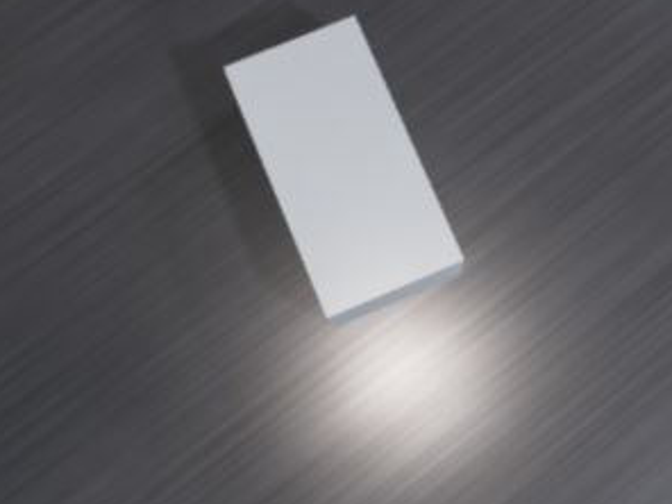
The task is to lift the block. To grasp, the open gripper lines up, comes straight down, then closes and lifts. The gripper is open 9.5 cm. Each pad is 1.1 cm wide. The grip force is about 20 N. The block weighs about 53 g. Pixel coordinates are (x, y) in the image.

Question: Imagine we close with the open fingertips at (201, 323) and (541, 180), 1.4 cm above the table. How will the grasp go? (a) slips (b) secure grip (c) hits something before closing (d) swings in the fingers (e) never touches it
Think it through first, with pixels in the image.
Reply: Way in: clear.
The fingers overlap it by 0.9 cm from their tips.
Width at the pads: 3.5 cm
Once gripped, the pads press on it head-on.
Weight: about 53 g
Center of mass: (344, 173), 2.3 cm horizontally from the middle of where it's gripped
The pads can hold that.
Answer: b
